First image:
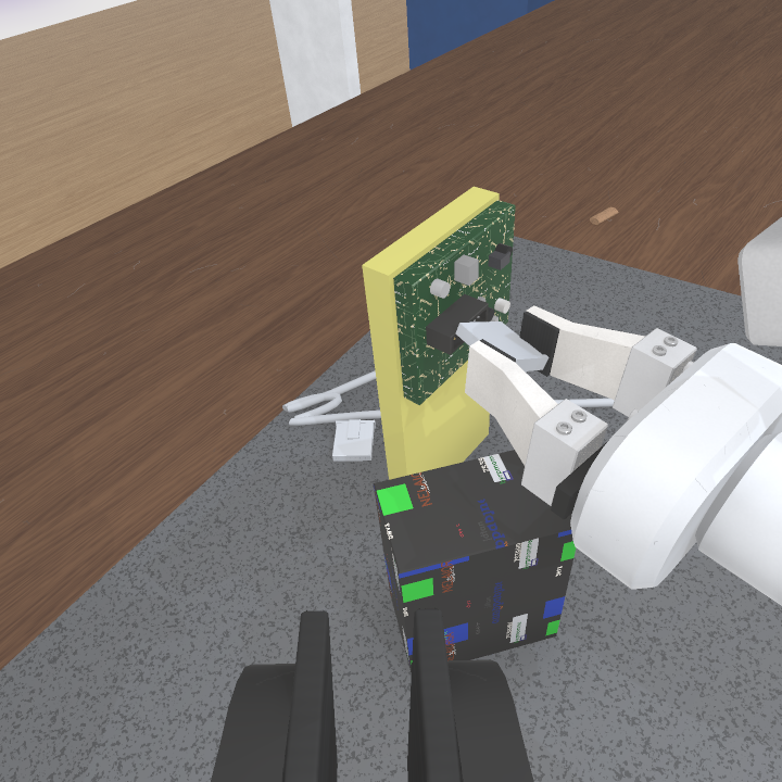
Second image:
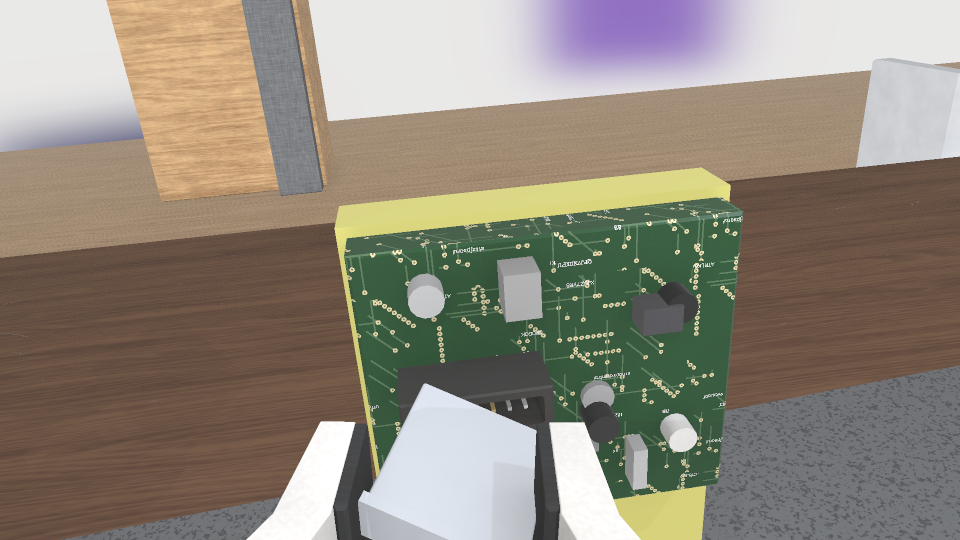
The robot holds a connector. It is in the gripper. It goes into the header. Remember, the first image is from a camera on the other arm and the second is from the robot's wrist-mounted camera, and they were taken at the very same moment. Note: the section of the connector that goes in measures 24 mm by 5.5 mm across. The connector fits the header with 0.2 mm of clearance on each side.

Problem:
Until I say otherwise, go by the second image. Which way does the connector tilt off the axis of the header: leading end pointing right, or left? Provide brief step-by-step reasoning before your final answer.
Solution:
Leading end at (482, 420)
20 mm back along its center line: (455, 502)
If it were straight, that would be at (500, 500)
The difference has a component of 44.8 px left
At about 6.74 px/mm, that's 44.8 / 6.74 = 6.6 mm
Its tail end leans asin(6.6 / 20) = 19° that way, so its leading end points right
Answer: right
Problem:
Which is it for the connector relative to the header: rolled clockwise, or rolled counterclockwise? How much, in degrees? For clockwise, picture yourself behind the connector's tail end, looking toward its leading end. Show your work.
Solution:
Across its leading end, its midline runs from (419, 393) to (546, 447)
Matched to the header, that would run from (417, 415) to (551, 425)
So it's rolled about 24° clockwise
Answer: 24° clockwise
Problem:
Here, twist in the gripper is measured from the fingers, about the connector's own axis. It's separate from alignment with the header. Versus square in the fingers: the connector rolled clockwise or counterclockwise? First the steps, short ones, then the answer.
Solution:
Across its leading end, its midline runs from (419, 393) to (546, 447)
Square in the fingers, that would run from (417, 411) to (551, 429)
So it's rolled about 19° clockwise
Answer: clockwise
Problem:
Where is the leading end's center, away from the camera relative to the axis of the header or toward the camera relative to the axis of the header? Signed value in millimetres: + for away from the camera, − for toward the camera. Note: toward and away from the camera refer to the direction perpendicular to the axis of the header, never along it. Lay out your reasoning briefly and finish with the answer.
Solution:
The second image: leading end at (482, 420), header at (478, 418)
The first image: leading end at (478, 327), header at (470, 329)
Let g be the gap along the axis, d the offset away from the second image's camera, and s the offset to the right in the second image
s ≈ 0.6 mm
In the second image it looks 0.5 mm out along the axis: 0.59 g + 0.81 d = 0.5
In the first image it looks 2.9 mm out along the axis: 0.9 g + 0.33 d + 0.29 s = 2.9
Solving: g = 3.8 mm, d = -2.2 mm
Answer: -2.2
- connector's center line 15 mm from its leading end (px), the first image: (500, 346)
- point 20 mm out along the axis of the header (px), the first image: (510, 345)
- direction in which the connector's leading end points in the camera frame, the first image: [-0.51, -0.57, 0.64]
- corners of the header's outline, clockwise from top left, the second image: (409, 413), (544, 395), (545, 422), (413, 440)
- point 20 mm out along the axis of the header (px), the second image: (494, 494)
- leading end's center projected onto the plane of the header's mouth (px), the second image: (480, 407)
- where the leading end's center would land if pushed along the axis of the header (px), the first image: (470, 324)
